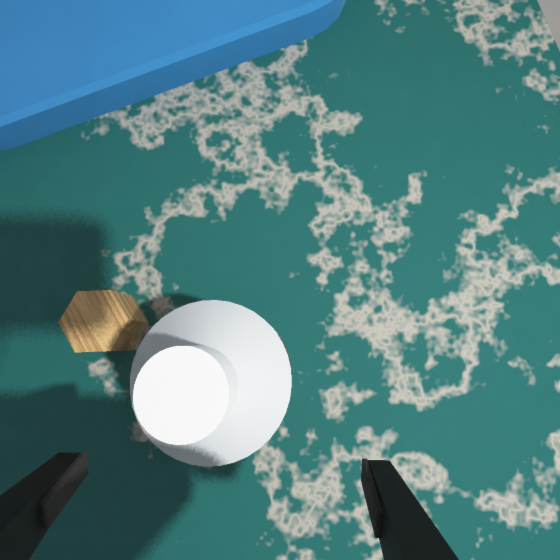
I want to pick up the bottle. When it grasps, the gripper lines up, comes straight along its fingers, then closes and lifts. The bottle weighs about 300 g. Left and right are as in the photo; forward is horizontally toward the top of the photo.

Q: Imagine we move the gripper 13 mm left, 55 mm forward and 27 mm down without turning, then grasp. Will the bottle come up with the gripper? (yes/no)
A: no

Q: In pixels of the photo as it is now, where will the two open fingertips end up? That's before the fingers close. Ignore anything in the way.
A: (96, 292) and (310, 296)

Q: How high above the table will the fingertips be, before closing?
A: 124 mm

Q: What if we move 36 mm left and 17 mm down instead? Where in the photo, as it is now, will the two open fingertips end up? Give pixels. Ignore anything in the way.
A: (6, 448) and (245, 453)

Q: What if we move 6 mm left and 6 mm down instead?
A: (79, 456) and (339, 463)
